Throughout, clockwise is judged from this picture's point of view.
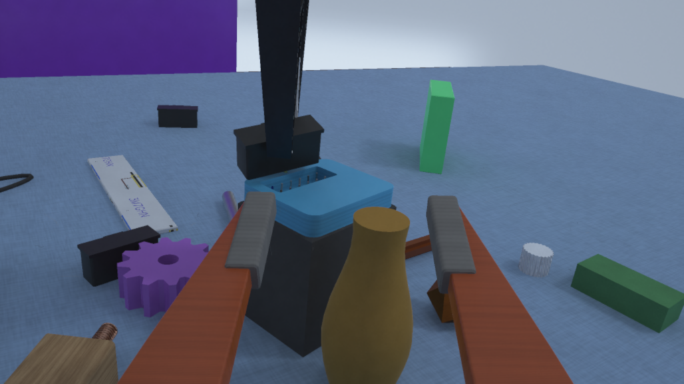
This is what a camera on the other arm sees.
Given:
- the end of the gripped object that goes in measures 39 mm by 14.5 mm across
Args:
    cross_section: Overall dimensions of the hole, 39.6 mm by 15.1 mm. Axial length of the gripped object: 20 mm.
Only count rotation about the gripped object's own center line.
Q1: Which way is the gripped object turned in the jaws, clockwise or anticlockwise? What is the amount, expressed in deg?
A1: 31 degrees anticlockwise
